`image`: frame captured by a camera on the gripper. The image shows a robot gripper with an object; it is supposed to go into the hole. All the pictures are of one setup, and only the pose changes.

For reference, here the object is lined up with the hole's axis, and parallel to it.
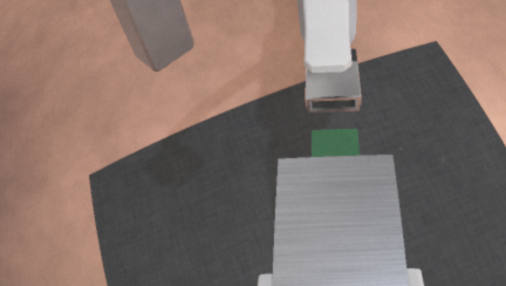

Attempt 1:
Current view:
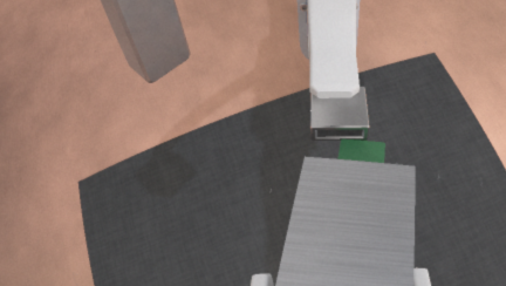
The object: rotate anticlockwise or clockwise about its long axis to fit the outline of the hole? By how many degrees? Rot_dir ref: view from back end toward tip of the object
2° clockwise
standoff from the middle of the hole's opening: 1 mm

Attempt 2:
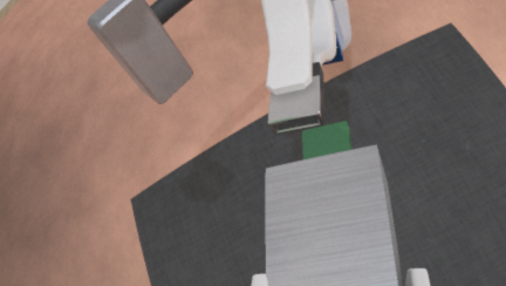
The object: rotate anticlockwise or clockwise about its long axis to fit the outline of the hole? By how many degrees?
1° clockwise
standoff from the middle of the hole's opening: 8 mm

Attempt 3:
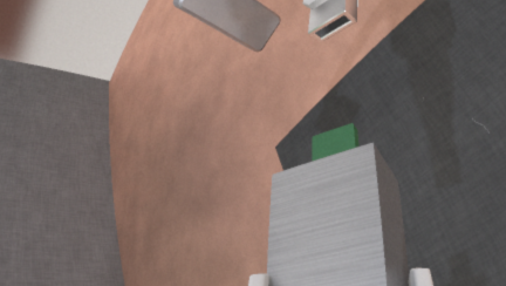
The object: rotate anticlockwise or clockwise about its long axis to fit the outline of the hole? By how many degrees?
16° anticlockwise
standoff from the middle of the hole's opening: 40 mm

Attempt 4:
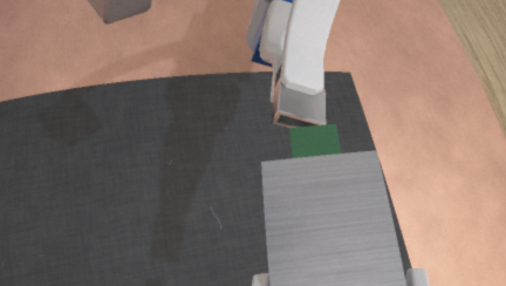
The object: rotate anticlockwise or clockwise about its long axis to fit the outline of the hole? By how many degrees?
24° clockwise
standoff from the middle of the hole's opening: 12 mm

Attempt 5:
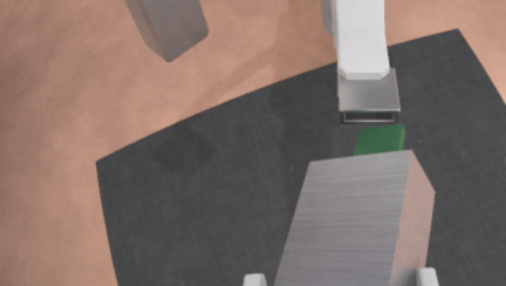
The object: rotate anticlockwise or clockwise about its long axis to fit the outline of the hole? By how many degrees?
28° clockwise
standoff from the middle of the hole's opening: 3 mm

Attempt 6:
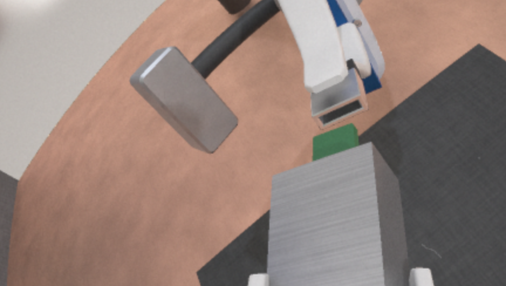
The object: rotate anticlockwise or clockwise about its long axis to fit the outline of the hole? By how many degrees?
1° clockwise
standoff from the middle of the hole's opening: 9 mm

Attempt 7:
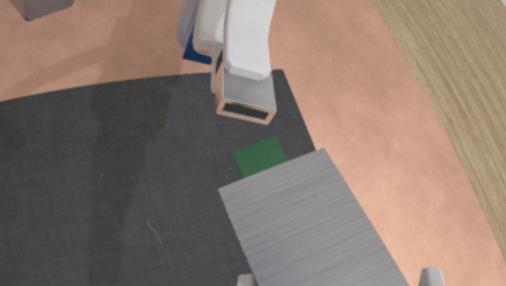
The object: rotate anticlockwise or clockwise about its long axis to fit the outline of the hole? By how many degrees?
29° clockwise
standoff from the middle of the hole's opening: 9 mm
